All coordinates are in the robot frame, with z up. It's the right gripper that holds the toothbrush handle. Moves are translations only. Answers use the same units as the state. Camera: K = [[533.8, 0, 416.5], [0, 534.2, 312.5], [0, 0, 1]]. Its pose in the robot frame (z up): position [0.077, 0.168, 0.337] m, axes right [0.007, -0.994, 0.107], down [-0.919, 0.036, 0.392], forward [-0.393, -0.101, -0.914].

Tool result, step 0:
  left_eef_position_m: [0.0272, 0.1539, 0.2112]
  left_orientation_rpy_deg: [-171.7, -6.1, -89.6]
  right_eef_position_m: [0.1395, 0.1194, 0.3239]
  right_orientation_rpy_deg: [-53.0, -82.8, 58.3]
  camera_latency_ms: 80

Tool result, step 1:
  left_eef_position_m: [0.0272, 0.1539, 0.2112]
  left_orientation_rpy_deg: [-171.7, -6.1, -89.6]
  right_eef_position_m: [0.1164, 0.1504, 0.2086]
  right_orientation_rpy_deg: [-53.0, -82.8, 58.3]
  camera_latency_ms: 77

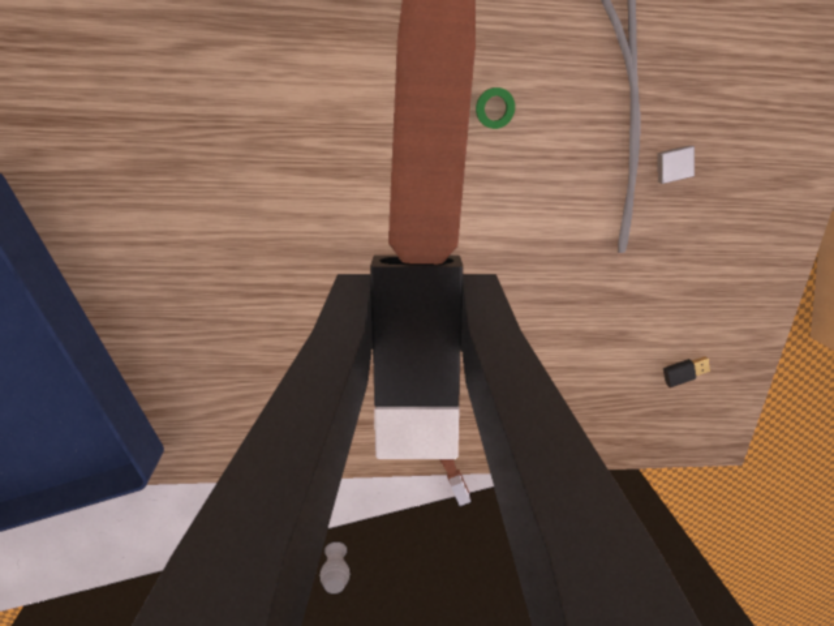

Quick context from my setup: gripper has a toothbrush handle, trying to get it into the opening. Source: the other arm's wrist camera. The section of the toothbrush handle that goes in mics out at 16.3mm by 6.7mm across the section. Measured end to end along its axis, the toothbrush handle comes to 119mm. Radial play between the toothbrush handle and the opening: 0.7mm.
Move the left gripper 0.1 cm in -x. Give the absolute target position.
[0.0262, 0.1539, 0.2112]
